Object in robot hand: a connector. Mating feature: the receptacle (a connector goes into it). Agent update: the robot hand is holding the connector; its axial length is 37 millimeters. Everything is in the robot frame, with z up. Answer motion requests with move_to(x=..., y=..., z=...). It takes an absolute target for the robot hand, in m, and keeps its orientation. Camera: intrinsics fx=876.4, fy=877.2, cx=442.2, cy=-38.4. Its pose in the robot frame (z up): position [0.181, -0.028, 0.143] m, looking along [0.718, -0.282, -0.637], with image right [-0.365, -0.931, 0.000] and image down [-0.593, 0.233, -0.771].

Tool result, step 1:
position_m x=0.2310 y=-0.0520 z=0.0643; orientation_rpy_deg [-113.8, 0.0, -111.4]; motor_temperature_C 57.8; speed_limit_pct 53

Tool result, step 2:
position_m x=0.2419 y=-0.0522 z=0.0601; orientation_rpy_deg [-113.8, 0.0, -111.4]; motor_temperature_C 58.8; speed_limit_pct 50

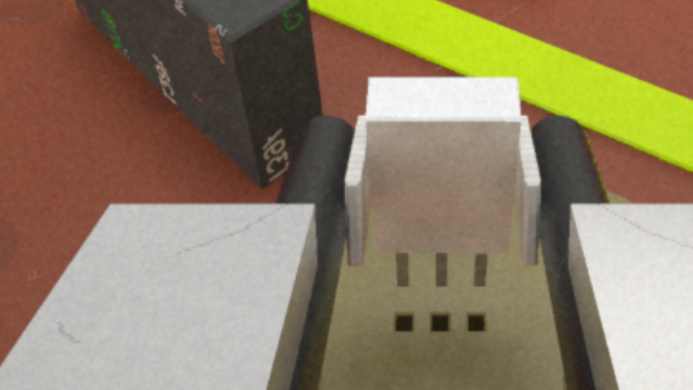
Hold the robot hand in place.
move_to(x=0.2419, y=-0.0522, z=0.0601)
